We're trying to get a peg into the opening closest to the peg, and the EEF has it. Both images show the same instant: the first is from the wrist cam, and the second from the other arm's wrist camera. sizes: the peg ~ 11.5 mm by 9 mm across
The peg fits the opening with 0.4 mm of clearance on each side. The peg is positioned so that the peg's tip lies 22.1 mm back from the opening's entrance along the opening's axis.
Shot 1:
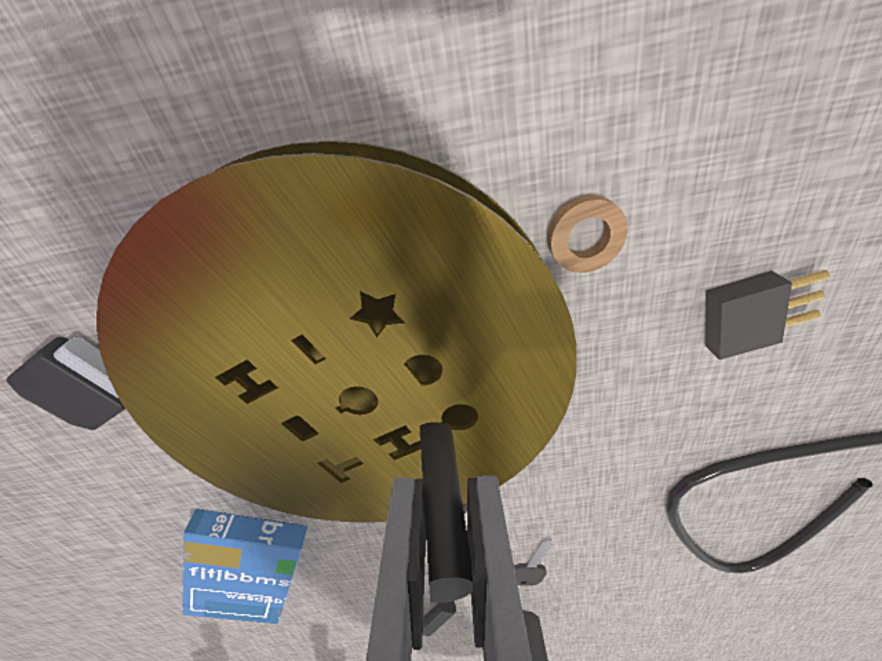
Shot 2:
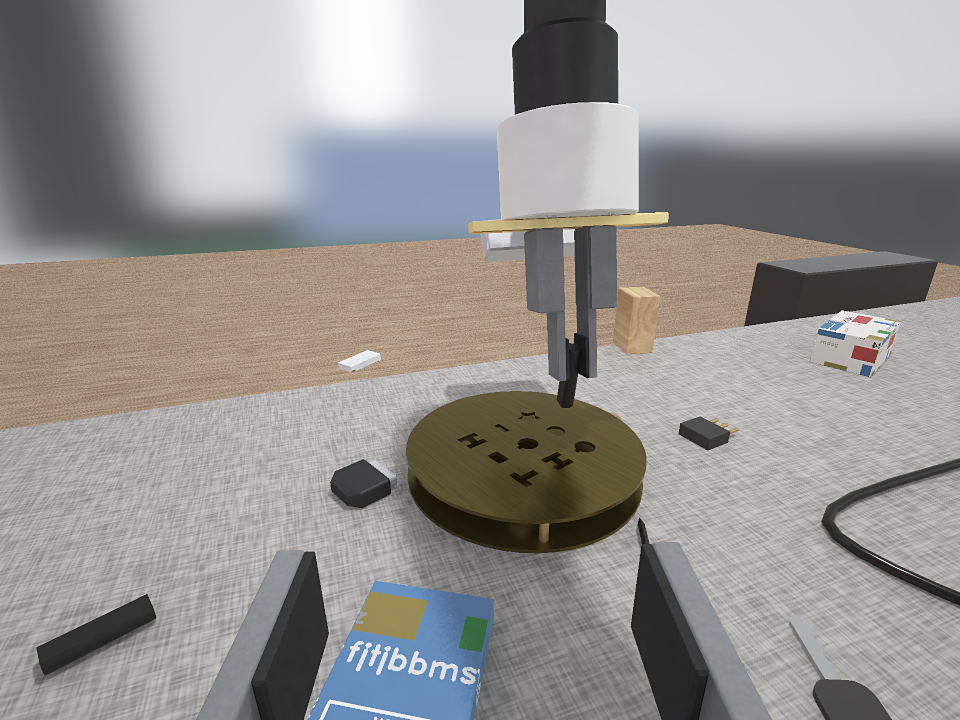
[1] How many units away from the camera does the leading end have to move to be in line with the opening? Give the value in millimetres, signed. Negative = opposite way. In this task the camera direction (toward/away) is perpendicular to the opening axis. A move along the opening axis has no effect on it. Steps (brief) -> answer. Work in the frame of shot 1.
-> Shot 1: leading end at (432, 436), opening at (422, 370)
Shot 2: leading end at (563, 403), opening at (555, 430)
Let g be the gap along the axis, d the offset away from shot 1's camera, and s the offset to the right in shot 1
s ≈ 2.7 mm
In shot 1 it looks 17.8 mm out along the axis: 0.64 g + 0.77 d - 0.01 s = 17.8
In shot 2 it looks 17.3 mm out along the axis: 0.87 g - 0.47 d + 0.15 s = 17.3
Solving: g = 22.0 mm, d = 4.8 mm
Answer: -4.8
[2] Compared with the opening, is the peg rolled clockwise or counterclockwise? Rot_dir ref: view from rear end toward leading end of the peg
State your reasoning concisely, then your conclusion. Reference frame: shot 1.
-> Across its leading end, its midline runs from (415, 437) to (448, 434)
Matched to the opening, that would run from (418, 442) to (446, 429)
So it's rolled about 29° clockwise
Answer: clockwise
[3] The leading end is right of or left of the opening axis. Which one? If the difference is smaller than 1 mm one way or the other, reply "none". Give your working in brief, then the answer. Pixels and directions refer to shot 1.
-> Leading end at (432, 436), opening at (422, 370)
Gap along the axis ≈ 22.1 mm
Pushed straight in, it lands at (431, 382)
Its miss has a component of 8.4 px right
Scale that way ≈ 3.17 px/mm
Offset = 8.4 / 3.17 = 2.6 mm
Answer: right
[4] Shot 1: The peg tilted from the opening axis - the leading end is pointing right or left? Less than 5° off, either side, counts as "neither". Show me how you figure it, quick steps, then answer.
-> Leading end at (432, 436)
30 mm back along its center line: (442, 548)
If it were straight, that would be at (433, 546)
The difference has a component of 8.5 px right
At about 4.71 px/mm, that's 8.5 / 4.71 = 1.8 mm
Its rear end leans asin(1.8 / 30) = 3° that way, so its leading end points left
Answer: neither
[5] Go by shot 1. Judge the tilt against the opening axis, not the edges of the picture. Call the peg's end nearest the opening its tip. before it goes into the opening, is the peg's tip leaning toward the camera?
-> yes
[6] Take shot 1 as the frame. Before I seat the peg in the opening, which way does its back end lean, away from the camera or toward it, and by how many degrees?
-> Away from the camera, by 2 degrees.
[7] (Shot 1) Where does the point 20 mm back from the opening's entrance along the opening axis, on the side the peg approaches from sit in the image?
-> (422, 417)
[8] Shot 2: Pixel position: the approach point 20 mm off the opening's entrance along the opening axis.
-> (557, 403)
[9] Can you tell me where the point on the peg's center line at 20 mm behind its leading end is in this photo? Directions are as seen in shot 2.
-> (568, 374)
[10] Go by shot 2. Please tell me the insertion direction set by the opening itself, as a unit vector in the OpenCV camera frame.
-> [0.00, 0.92, 0.38]
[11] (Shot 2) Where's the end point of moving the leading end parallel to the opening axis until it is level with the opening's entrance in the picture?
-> (561, 434)
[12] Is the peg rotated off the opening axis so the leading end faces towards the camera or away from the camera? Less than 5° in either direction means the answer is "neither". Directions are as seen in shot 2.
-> neither
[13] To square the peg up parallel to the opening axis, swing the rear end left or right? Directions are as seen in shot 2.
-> left
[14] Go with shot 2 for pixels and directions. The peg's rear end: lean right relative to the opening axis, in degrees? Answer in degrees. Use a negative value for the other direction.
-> 4
